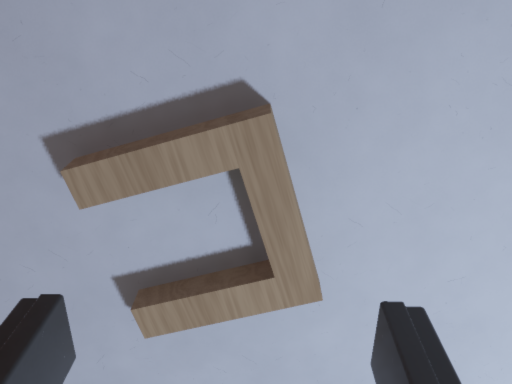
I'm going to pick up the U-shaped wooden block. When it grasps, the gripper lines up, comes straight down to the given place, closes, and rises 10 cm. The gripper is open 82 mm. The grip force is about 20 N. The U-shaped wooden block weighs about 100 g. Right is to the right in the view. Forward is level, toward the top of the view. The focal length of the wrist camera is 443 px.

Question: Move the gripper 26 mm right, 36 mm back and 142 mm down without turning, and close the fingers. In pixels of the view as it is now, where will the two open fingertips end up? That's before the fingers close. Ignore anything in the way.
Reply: (220, 208) and (358, 211)

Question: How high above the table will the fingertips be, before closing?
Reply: 13 mm

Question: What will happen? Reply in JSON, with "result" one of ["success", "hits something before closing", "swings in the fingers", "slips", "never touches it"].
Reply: {"result": "success"}

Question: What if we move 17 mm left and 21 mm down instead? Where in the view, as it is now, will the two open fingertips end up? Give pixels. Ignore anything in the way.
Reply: (45, 279) and (306, 284)

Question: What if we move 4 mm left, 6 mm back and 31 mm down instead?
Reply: (98, 276) and (340, 281)
